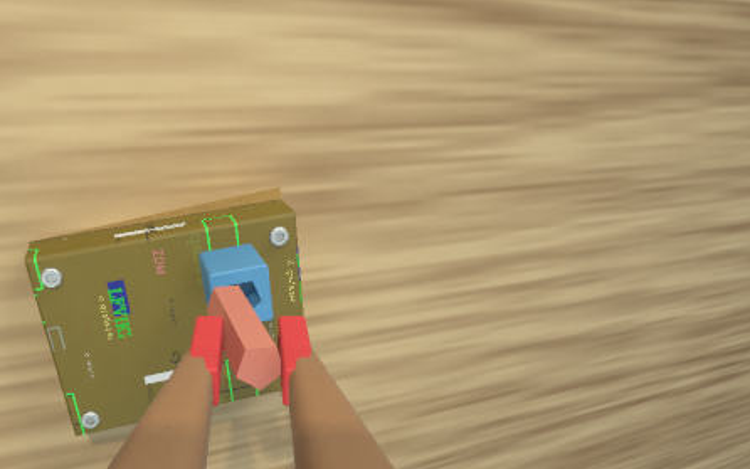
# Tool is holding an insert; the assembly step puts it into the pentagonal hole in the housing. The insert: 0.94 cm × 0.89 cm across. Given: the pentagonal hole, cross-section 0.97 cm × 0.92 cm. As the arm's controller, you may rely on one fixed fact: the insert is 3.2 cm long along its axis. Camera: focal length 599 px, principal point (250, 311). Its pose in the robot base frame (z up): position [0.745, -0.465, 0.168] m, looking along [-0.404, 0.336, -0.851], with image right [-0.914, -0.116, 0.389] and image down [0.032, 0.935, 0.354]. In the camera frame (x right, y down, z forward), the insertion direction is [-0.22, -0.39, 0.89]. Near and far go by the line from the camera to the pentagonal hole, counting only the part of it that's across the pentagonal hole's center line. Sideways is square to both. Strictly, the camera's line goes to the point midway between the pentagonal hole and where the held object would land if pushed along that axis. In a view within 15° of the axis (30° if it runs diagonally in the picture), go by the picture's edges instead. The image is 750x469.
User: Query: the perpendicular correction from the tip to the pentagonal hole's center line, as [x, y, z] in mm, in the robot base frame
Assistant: [-5.4, 1.6, 0.9]

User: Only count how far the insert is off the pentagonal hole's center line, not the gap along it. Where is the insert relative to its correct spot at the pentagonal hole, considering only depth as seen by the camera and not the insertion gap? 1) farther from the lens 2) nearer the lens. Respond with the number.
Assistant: 2

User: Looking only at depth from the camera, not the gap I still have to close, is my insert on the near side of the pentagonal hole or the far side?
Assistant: It's on the near side.

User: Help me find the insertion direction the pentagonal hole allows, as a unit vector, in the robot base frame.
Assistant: [-0.17, -0.04, -0.98]

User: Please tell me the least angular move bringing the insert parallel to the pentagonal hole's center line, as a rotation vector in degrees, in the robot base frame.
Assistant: [-1, 1, 0]

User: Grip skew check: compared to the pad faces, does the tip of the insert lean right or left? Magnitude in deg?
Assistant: 14° left

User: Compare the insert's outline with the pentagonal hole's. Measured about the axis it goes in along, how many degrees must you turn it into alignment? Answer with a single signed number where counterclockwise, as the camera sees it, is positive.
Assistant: +7 degrees

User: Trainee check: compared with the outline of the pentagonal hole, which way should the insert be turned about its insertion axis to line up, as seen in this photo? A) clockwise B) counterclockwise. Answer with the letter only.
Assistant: B

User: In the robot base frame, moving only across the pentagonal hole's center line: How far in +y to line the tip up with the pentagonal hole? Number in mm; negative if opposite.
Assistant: 1.6
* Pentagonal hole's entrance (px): (242, 298)
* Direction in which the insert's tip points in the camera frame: [-0.23, -0.38, 0.89]
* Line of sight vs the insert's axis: 25°
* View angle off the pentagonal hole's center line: 25°
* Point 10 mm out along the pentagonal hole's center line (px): (251, 314)
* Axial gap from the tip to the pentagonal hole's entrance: 6.8 mm
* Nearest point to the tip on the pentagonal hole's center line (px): (248, 309)
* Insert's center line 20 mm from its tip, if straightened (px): (244, 339)
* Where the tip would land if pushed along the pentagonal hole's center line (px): (221, 291)
